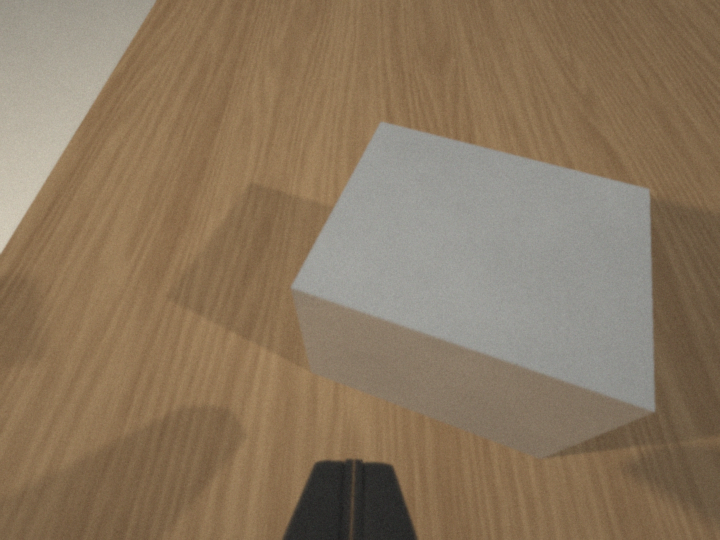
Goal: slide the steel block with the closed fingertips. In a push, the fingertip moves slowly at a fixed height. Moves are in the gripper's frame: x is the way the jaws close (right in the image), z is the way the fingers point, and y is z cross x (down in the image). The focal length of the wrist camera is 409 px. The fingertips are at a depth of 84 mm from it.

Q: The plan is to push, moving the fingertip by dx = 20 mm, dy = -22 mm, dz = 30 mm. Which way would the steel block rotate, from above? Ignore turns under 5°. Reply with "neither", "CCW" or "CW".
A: neither

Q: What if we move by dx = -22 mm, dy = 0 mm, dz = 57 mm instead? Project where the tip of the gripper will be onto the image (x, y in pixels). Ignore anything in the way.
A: (295, 334)

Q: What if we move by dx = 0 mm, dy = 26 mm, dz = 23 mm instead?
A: (353, 479)

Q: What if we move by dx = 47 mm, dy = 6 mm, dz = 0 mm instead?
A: (577, 506)

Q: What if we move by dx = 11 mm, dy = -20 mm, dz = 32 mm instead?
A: (401, 320)

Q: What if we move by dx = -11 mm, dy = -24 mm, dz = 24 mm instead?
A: (314, 315)

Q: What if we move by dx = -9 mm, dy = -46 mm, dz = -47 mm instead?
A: (193, 527)

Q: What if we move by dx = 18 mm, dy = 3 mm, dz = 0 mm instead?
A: (437, 489)

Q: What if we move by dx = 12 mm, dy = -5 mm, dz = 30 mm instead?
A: (400, 374)
